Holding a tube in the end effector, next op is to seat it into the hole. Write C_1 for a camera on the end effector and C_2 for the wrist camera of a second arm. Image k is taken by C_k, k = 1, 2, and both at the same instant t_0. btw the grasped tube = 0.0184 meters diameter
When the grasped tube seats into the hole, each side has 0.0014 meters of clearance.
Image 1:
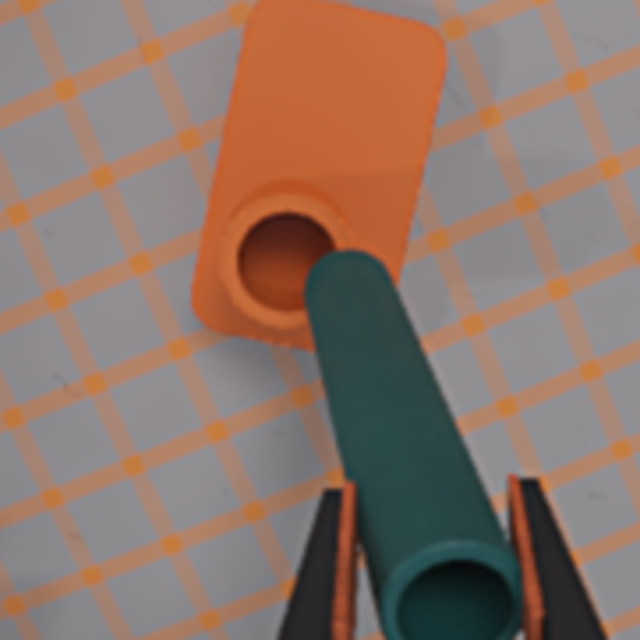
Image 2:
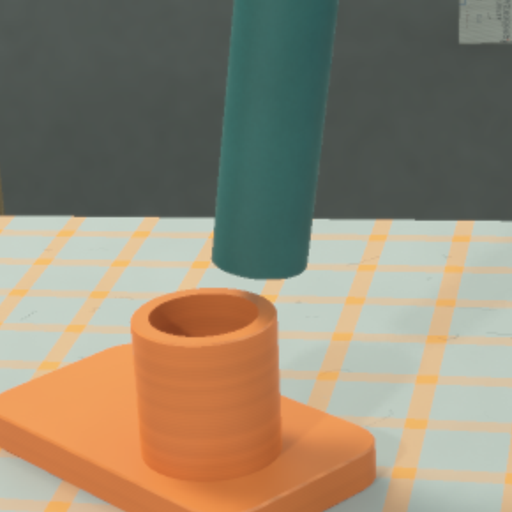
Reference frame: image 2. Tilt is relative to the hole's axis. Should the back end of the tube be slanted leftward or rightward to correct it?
It should be slanted leftward.

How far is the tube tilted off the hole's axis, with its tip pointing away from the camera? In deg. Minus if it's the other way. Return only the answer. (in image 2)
+1

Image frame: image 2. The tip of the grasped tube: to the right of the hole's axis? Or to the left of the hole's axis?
right

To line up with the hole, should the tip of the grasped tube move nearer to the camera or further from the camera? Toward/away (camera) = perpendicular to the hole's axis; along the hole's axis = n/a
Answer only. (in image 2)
nearer

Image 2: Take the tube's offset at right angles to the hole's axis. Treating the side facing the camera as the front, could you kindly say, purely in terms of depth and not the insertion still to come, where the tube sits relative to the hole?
Behind it
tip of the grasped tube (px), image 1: (348,292)
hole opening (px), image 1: (287,262)
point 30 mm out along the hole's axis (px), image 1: (287,289)
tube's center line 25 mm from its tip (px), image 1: (362,334)
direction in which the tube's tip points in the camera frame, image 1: [-0.15, -0.25, 0.96]
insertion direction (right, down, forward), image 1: [-0.09, -0.13, 0.99]
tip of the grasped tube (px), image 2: (259,261)
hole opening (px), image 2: (203,314)
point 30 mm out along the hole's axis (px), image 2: (194,162)
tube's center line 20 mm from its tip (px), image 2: (269,160)
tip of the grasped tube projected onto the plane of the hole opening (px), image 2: (260,297)
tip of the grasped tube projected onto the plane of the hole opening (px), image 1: (347,285)
